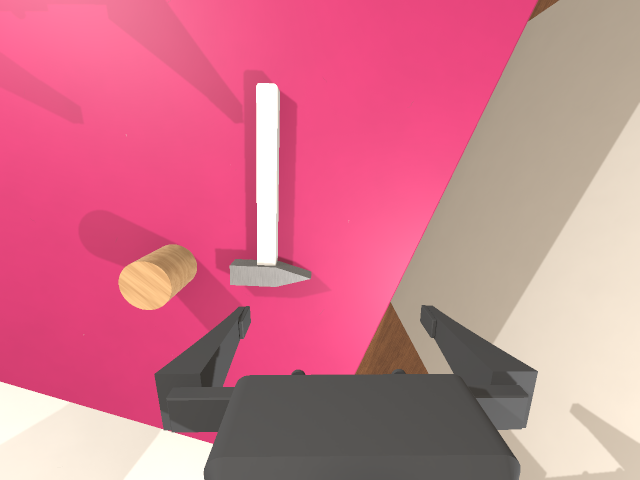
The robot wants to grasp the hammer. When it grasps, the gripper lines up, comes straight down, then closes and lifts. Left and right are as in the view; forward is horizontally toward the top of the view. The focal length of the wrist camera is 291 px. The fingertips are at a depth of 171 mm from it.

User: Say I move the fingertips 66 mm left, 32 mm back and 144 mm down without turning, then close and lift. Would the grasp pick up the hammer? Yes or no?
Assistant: Yes
